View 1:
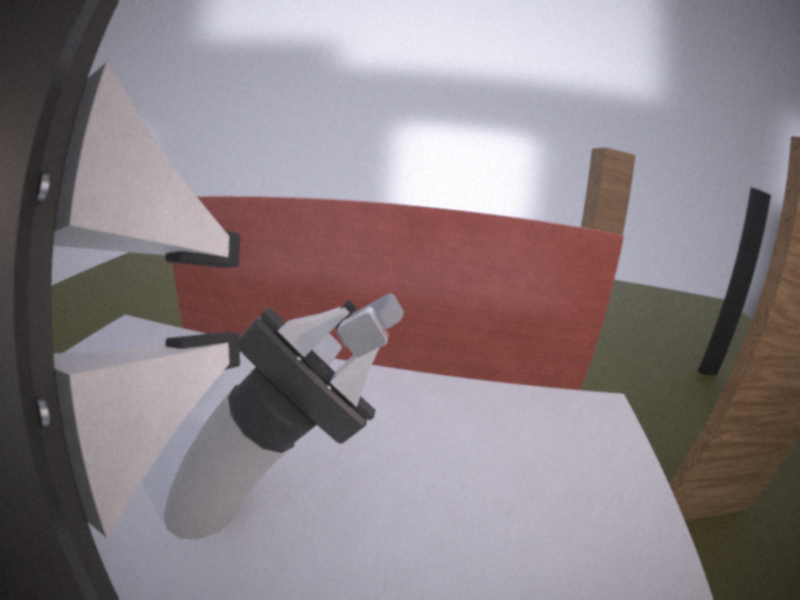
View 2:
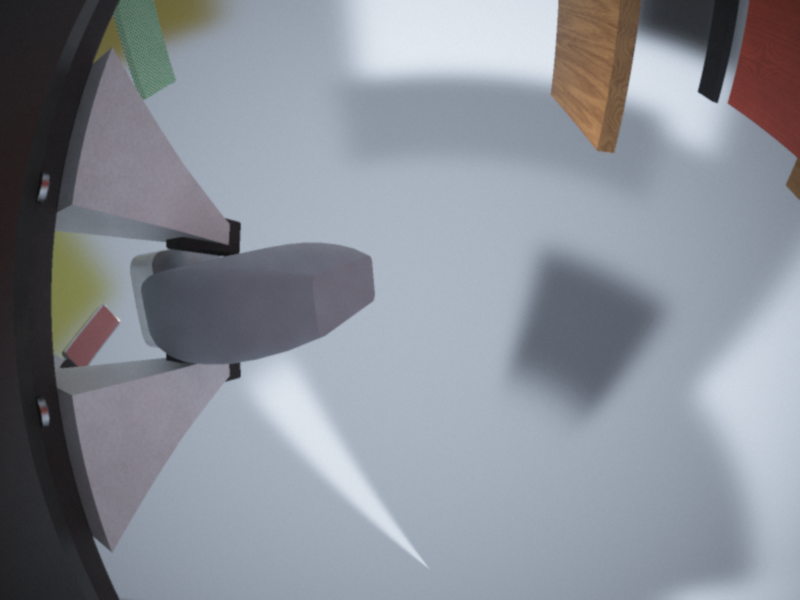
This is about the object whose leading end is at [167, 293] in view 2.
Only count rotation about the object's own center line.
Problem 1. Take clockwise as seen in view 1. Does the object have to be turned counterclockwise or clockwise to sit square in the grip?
Counterclockwise
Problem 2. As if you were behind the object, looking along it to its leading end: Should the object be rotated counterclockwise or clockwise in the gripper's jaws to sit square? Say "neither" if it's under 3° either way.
Clockwise
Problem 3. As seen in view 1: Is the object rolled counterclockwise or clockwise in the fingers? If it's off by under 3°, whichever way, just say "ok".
Clockwise
